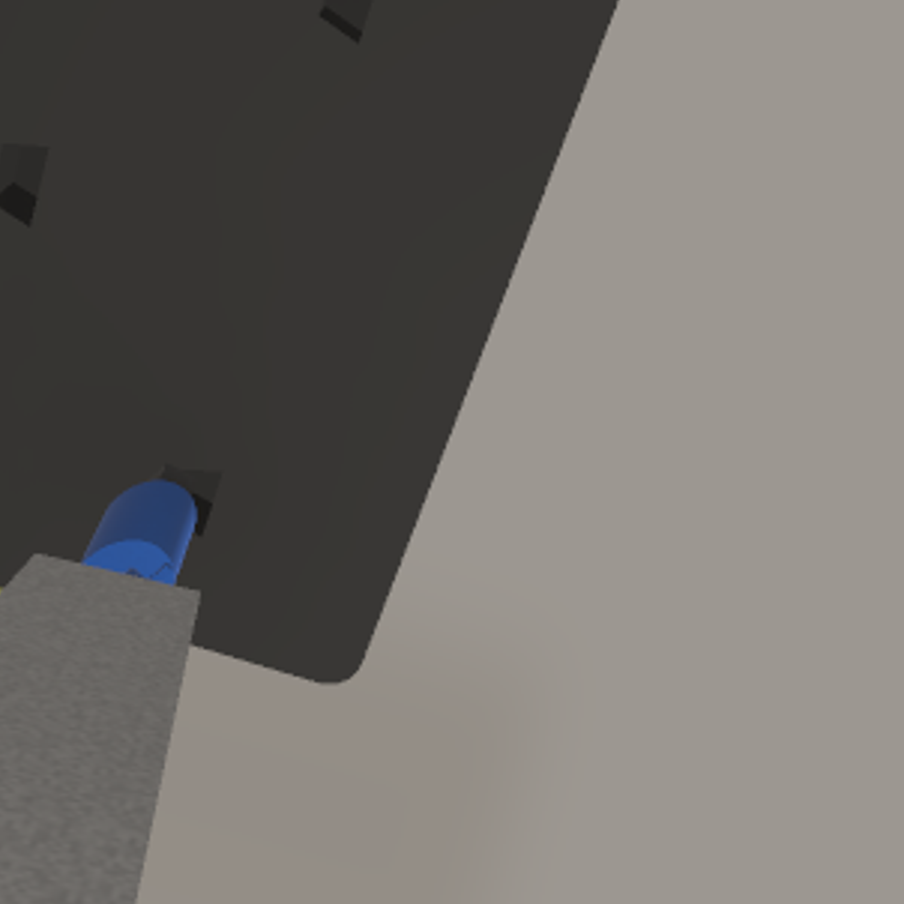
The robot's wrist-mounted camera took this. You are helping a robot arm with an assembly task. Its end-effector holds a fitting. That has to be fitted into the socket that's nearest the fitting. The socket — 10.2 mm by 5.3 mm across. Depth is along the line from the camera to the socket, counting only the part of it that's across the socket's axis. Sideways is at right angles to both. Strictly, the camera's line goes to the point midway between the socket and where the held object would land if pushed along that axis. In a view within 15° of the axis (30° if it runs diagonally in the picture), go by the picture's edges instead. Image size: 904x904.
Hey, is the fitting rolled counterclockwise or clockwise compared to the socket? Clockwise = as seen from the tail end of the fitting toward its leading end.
clockwise

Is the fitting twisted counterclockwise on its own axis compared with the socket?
no

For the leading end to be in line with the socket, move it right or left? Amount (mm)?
4 mm right

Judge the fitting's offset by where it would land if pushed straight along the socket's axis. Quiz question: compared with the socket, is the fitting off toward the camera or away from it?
Toward it

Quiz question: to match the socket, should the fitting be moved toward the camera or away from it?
Away from it
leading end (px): (162, 488)
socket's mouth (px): (192, 499)
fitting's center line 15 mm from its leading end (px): (141, 540)
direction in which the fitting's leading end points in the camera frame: [-0.01, -0.43, 0.90]
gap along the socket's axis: 6 mm
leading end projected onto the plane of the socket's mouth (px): (169, 471)
